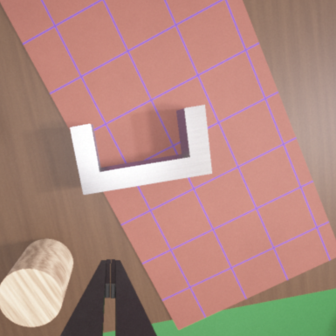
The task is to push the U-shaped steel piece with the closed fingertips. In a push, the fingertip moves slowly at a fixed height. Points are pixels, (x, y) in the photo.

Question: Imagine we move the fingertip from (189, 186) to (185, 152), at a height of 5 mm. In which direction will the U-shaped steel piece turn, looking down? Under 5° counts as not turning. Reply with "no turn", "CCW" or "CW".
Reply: CCW
